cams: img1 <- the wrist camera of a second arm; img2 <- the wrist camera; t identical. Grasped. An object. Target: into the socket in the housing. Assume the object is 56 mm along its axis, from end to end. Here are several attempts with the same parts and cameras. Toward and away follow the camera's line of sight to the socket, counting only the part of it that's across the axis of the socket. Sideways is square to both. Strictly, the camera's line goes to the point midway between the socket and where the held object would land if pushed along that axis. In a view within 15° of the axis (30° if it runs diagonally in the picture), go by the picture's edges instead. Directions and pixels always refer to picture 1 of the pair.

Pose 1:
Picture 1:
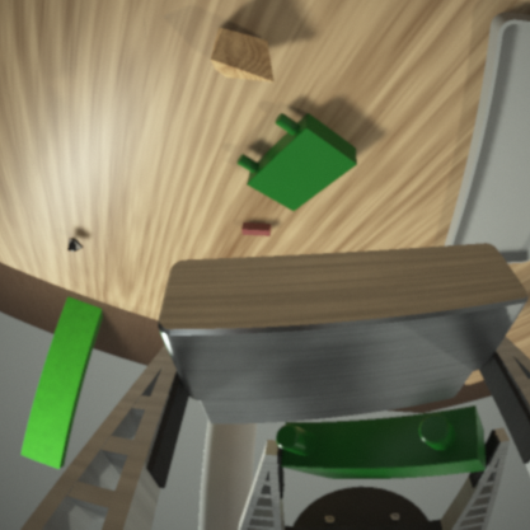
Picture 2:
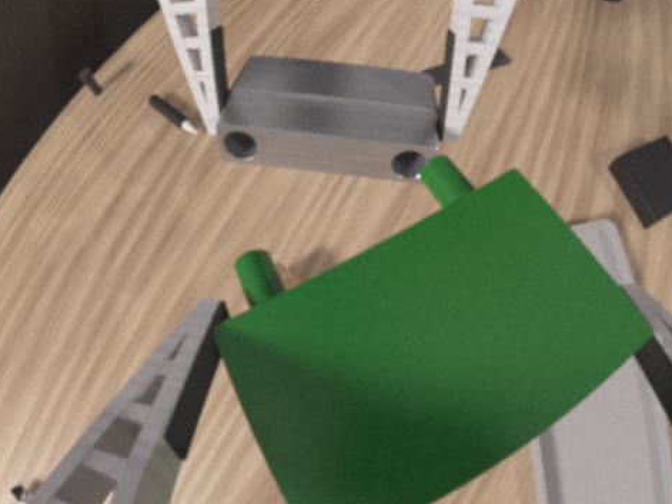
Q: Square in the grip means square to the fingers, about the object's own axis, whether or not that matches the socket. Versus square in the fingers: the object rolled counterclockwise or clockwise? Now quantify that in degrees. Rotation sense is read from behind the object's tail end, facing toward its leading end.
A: Counterclockwise, 5°
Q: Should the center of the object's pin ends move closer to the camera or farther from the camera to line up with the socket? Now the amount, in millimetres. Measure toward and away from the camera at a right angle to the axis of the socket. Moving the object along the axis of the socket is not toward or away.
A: Farther, 0.3 mm
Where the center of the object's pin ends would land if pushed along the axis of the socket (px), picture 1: [367, 402]

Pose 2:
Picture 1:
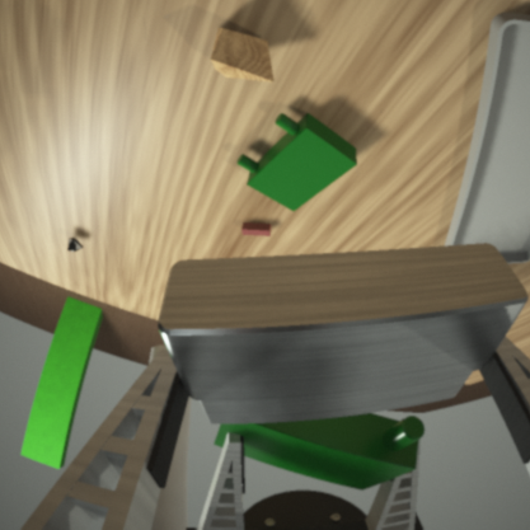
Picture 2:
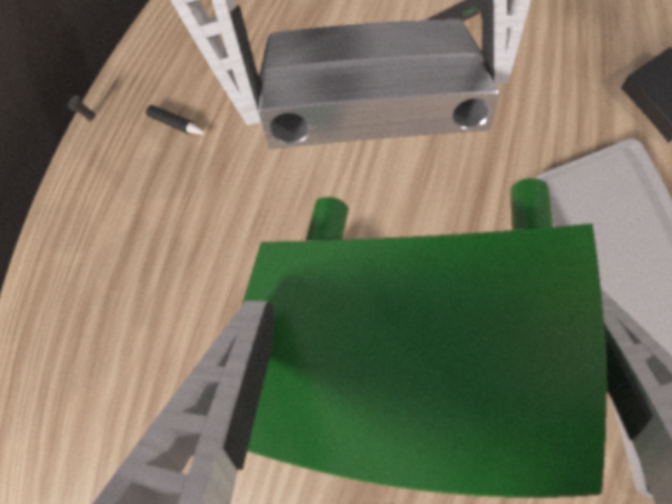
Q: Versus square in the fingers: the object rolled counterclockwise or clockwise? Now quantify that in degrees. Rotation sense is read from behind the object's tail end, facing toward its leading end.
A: Counterclockwise, 19°
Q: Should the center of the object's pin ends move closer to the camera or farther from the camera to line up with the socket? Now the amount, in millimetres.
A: Closer, 6.9 mm
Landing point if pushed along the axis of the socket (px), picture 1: [359, 372]

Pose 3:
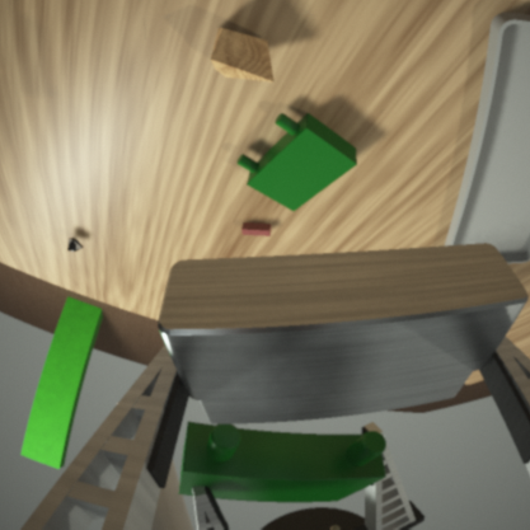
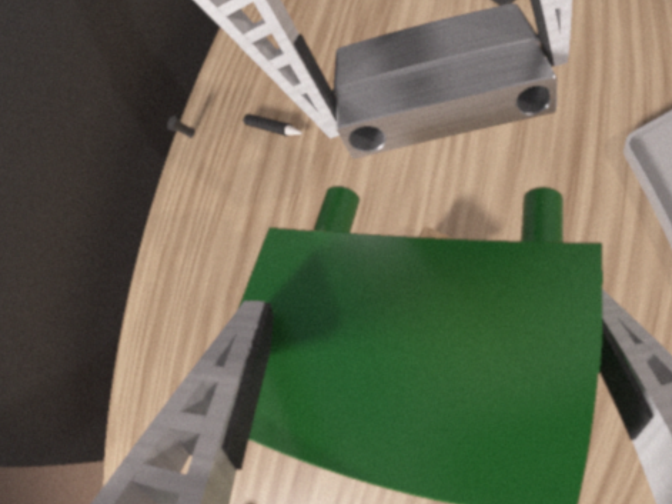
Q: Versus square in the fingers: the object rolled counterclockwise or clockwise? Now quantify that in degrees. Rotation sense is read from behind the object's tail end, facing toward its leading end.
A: Counterclockwise, 19°
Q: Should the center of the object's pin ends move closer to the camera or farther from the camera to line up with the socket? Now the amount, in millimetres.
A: Farther, 4.5 mm
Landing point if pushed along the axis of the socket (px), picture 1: [310, 406]

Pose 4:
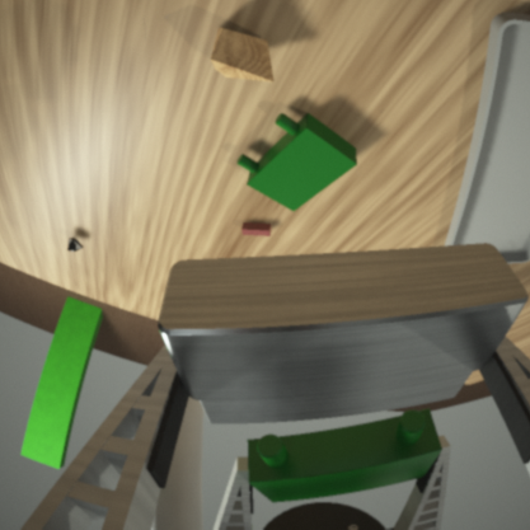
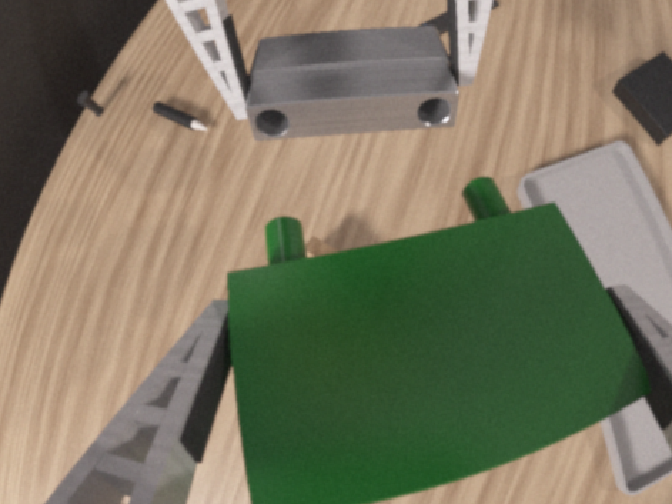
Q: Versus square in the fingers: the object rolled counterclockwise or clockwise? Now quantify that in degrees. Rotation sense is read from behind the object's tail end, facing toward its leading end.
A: 0°
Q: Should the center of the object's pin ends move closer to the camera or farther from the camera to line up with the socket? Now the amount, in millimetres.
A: Closer, 2.1 mm
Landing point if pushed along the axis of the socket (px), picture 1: [357, 389]

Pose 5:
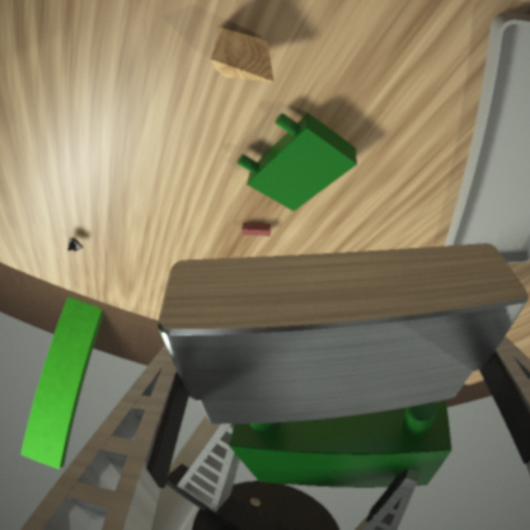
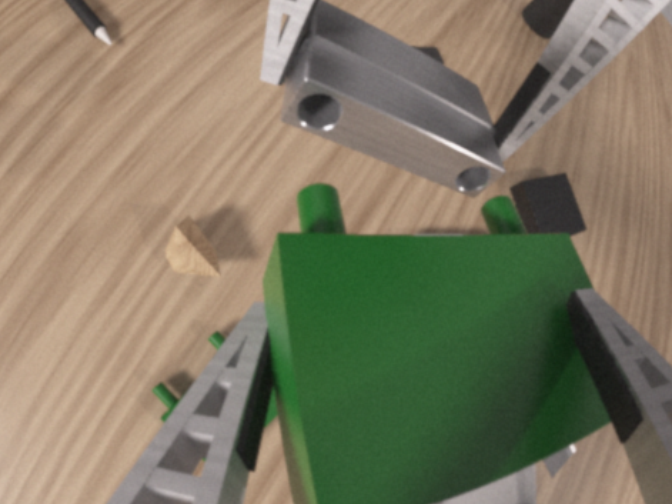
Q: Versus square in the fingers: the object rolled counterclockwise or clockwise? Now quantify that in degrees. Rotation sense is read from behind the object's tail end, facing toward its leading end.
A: Clockwise, 22°
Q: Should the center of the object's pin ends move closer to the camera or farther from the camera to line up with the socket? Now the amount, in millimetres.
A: Closer, 2.3 mm
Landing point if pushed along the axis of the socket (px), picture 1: [344, 385]
